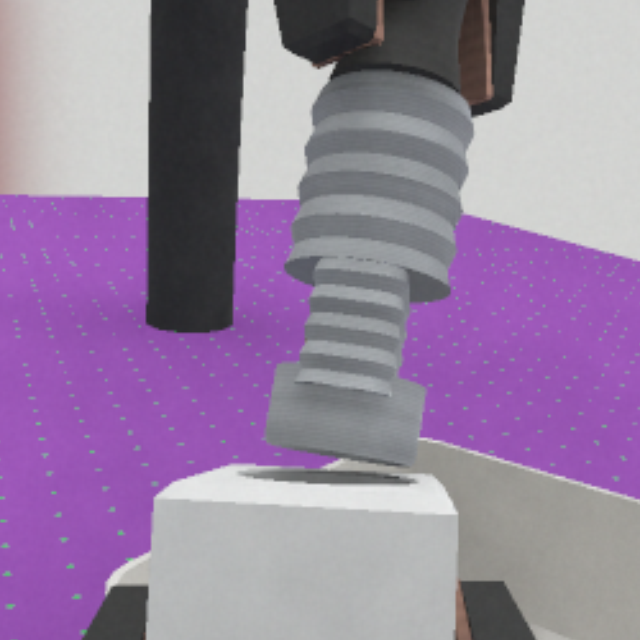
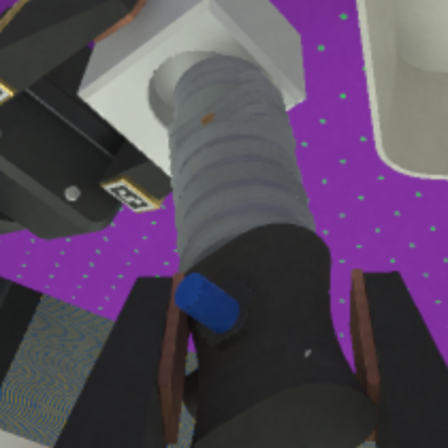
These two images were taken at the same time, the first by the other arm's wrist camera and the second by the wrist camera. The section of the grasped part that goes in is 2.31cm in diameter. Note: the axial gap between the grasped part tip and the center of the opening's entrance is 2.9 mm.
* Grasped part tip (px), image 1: (338, 455)
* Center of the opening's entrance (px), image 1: (327, 476)
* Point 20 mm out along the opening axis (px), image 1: (333, 338)
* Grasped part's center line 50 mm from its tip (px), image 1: (388, 143)
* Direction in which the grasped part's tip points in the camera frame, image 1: [-0.17, 0.97, -0.16]
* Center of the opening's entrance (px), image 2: (200, 97)
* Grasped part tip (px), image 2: (221, 94)
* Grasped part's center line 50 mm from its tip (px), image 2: (249, 251)
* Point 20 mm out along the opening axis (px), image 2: (194, 148)
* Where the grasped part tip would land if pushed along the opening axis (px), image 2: (221, 87)
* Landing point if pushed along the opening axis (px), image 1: (337, 474)
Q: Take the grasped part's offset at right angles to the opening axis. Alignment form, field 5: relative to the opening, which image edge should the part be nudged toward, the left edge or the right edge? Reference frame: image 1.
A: Left edge
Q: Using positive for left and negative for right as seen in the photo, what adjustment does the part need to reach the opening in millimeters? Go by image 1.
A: +2 mm
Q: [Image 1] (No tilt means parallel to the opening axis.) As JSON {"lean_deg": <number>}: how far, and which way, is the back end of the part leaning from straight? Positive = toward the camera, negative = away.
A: {"lean_deg": -5}
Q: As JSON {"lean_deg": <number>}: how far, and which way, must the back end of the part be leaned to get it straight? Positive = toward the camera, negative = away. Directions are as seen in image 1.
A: {"lean_deg": 5}
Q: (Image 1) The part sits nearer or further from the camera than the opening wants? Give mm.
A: Further, 6 mm.
